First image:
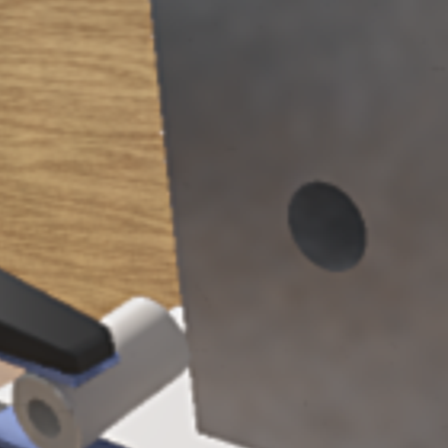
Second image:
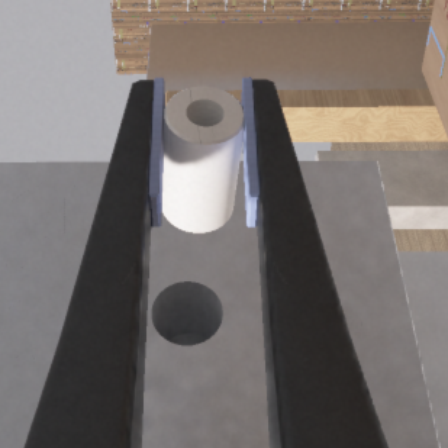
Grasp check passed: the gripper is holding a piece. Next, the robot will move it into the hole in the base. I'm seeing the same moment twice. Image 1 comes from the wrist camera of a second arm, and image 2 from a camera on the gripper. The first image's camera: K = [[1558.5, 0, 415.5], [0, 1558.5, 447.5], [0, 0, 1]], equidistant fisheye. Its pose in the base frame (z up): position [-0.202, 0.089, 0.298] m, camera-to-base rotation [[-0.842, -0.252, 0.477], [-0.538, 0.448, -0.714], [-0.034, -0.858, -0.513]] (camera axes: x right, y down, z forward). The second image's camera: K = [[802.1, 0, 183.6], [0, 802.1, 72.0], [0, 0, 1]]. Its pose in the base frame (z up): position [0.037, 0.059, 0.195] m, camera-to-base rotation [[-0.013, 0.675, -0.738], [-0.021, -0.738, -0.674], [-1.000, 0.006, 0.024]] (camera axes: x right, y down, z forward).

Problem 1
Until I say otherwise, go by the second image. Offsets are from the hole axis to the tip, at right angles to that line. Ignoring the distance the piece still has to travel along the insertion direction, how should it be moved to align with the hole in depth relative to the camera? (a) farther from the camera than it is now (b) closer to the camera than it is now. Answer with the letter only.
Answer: a
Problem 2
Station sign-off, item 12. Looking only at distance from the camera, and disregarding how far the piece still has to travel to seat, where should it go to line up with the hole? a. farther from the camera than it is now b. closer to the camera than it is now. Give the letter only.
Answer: a
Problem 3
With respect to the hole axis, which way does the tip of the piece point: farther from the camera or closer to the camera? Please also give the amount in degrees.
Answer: 0°
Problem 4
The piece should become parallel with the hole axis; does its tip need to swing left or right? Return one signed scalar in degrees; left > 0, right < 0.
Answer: -4
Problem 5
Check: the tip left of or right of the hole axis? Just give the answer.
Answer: right
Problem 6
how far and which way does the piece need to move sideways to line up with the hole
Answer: 2.6 mm left
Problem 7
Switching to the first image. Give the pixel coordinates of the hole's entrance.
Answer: [326, 227]
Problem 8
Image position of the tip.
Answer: [154, 339]
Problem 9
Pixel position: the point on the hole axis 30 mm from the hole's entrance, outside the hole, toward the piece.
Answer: [211, 296]
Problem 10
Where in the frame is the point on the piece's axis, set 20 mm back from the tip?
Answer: [62, 404]
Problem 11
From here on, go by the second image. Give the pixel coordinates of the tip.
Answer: [197, 202]
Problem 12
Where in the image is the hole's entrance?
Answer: [187, 312]
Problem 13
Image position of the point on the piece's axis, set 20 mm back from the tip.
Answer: [203, 129]
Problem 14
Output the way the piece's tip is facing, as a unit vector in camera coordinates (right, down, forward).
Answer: [-0.04, 0.73, 0.68]
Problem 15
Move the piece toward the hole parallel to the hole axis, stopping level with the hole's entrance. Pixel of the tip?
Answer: [199, 320]
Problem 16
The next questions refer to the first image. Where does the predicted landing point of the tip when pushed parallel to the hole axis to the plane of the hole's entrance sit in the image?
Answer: [317, 239]
